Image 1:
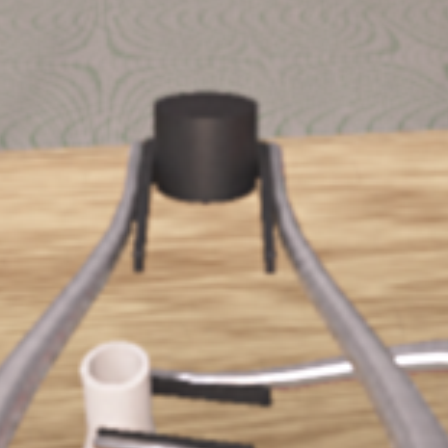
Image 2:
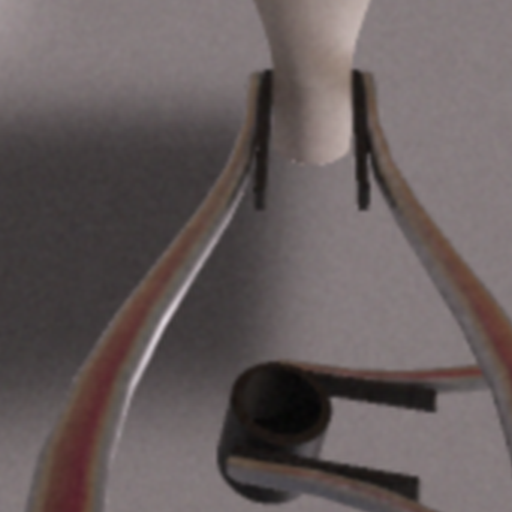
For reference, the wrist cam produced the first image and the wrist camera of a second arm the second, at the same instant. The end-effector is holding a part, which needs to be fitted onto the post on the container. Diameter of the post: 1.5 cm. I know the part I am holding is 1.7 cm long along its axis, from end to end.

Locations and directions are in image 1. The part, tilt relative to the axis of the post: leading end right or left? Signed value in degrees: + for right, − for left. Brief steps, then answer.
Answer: Leading end at [205, 186]
10 mm back along its center line: [205, 138]
If it were straight, that would be at [204, 142]
The difference has a component of 2.2 px right
At about 5.14 px/mm, that's 2.2 / 5.14 = 0.4 mm
Its rear end leans asin(0.4 / 10) = 2° that way, so its leading end points left
So: -2
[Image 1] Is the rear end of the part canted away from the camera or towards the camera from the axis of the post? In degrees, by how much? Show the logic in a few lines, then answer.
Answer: If it were straight, the part would be seen about 57° from end-on
It's seen about 70° from end-on
Its rear end leans 70 - 57 = 13° away from the camera, so its leading end points towards the camera
So: away, 13°
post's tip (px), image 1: [115, 364]
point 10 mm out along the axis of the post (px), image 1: [112, 330]
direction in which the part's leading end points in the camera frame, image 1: [0.00, 0.96, 0.26]
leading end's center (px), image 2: [282, 400]
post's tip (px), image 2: [312, 144]
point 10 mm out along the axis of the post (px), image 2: [312, 187]
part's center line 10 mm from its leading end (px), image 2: [272, 436]
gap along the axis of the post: 46.2 mm
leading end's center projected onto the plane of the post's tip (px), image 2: [278, 203]
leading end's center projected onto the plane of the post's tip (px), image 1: [210, 362]
